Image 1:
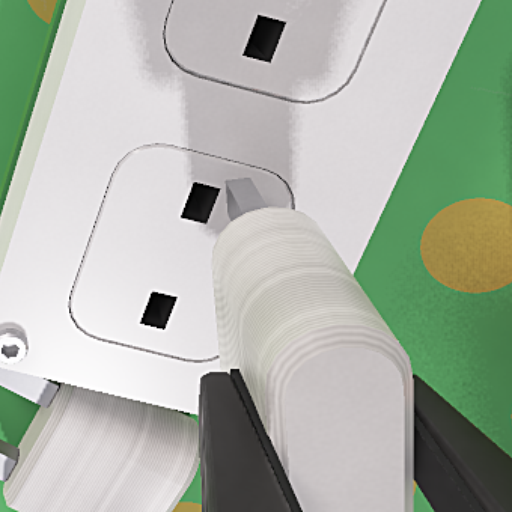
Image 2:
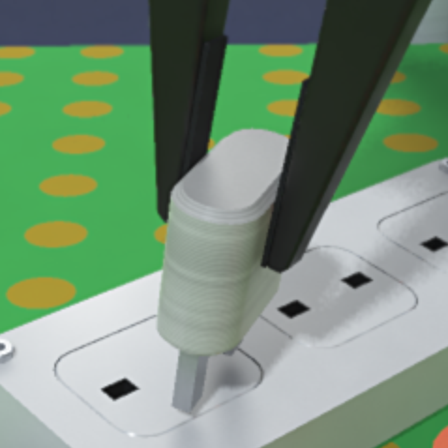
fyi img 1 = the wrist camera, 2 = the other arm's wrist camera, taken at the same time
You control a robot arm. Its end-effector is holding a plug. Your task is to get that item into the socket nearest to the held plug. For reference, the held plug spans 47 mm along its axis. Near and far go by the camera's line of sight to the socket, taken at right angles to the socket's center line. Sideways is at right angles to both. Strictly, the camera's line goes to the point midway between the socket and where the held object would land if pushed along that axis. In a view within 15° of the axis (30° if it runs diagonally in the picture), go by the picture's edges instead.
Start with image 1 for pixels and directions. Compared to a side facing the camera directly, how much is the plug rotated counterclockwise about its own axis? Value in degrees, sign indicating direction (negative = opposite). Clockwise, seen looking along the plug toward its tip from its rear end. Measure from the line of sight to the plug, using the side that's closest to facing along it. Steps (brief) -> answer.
Across its tip, its midline runs from [230, 254] to [254, 251]
Square to the camera, that would run from [231, 257] to [253, 247]
So it's rolled about 19° clockwise
Final answer: -19
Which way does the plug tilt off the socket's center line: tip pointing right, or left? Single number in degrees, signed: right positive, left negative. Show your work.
Tip at [242, 252]
30 mm back along its center line: [299, 369]
If it were straight, that would be at [299, 369]
The difference has a component of 0.0 px right
At about 7.53 px/mm, that's 0.0 / 7.53 = 0.0 mm
Its rear end leans asin(0.0 / 30) = 0° that way
Final answer: 0
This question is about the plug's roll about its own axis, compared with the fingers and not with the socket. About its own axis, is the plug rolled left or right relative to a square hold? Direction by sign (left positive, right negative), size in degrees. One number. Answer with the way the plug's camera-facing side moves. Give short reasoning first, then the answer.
Across its tip, its midline runs from [230, 254] to [254, 251]
Square in the fingers, that would run from [230, 252] to [254, 252]
So it's rolled about 8° left
Final answer: 8
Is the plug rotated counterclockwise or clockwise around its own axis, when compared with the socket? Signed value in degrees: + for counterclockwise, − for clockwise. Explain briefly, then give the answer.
Across its tip, its midline runs from [230, 254] to [254, 251]
Matched to the socket, that would run from [230, 249] to [253, 255]
So it's rolled about 24° counterclockwise
Final answer: 24
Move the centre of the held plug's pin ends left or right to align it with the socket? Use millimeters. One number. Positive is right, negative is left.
-10.2
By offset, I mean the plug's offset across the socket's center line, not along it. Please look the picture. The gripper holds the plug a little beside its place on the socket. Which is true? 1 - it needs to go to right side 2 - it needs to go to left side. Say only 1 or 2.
2
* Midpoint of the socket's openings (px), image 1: [178, 258]
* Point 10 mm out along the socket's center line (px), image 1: [190, 291]
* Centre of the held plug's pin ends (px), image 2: [208, 374]
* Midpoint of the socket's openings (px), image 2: [159, 370]
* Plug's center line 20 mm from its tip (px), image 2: [221, 293]
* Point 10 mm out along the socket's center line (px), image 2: [164, 331]
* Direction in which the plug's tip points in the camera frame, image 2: [-0.09, 0.72, 0.69]
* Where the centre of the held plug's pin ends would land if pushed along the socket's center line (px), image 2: [206, 383]
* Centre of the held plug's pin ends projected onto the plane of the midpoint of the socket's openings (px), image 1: [238, 244]
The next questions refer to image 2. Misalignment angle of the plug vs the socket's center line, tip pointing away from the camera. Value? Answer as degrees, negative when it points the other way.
0
